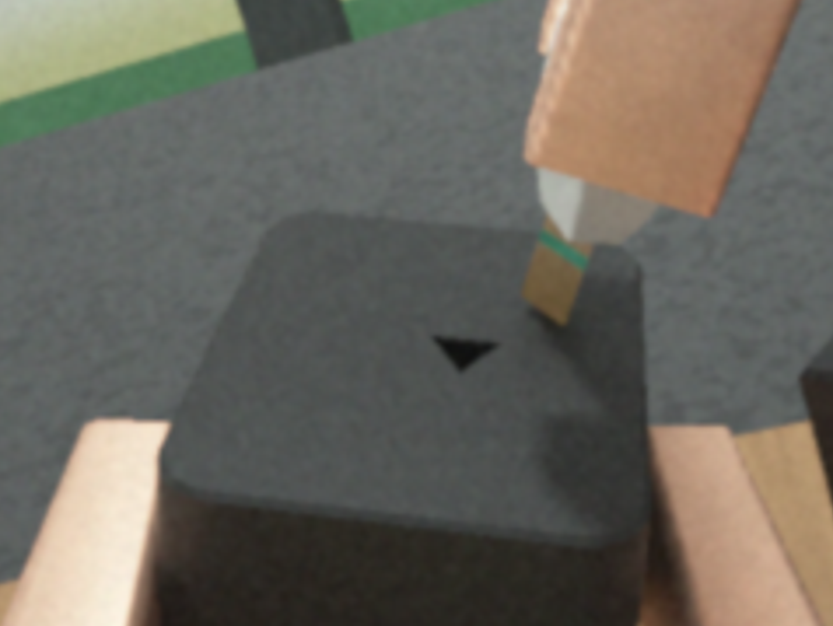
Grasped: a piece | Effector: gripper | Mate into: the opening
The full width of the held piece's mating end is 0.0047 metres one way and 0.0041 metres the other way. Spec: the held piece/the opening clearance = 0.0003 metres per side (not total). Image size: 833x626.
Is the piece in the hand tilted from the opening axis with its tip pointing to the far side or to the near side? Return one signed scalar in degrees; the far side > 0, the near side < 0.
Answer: 2
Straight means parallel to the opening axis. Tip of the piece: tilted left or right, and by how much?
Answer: Left by 13°
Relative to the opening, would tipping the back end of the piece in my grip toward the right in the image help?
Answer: No
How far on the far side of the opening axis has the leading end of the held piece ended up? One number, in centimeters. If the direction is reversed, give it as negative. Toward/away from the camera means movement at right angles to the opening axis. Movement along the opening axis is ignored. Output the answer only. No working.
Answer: 0.7
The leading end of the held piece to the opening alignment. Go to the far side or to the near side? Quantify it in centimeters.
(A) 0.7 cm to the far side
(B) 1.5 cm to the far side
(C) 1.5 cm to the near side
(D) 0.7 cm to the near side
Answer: D
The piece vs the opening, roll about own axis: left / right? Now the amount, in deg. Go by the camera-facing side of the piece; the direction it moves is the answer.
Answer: Right, 25 degrees
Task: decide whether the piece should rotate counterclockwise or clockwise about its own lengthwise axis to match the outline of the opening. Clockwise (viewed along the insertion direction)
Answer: Clockwise
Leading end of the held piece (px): [551, 306]
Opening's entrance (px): [464, 350]
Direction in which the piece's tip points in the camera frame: [-0.24, 0.91, 0.35]
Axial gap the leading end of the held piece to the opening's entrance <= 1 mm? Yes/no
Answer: Yes
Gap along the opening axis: 0.0 cm
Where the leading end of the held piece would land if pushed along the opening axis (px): [551, 311]
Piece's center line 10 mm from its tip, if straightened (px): [559, 196]
